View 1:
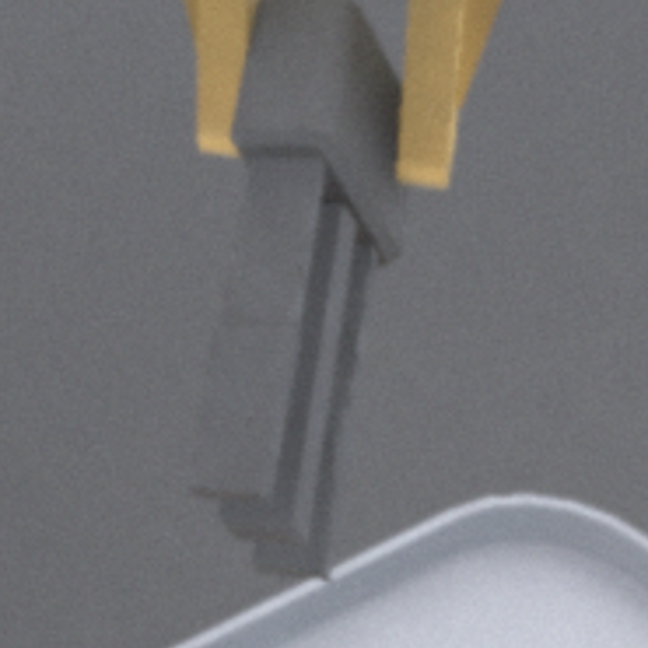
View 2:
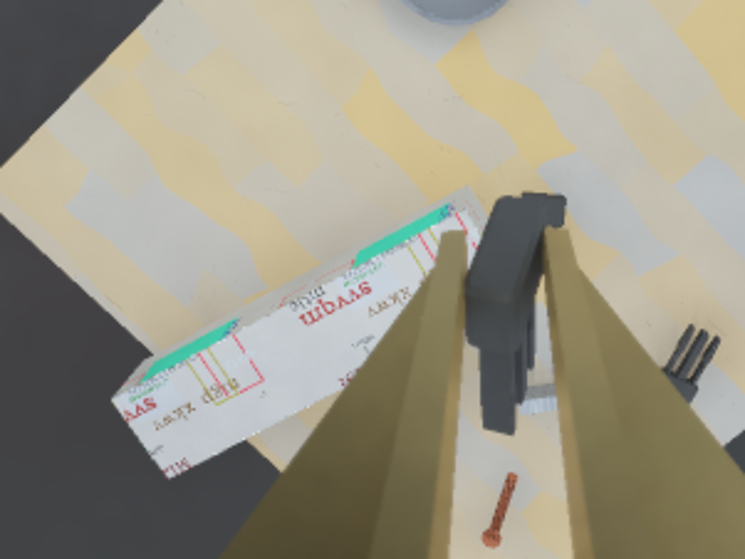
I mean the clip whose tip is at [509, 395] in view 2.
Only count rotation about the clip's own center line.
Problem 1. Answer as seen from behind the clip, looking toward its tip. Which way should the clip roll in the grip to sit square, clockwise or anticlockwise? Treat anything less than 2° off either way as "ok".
Anticlockwise
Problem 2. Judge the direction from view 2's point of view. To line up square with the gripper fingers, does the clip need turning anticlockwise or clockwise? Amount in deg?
16° anticlockwise
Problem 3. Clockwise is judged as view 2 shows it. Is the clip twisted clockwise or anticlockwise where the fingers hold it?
Clockwise
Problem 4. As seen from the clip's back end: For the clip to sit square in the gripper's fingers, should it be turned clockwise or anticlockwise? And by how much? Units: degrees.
16° anticlockwise
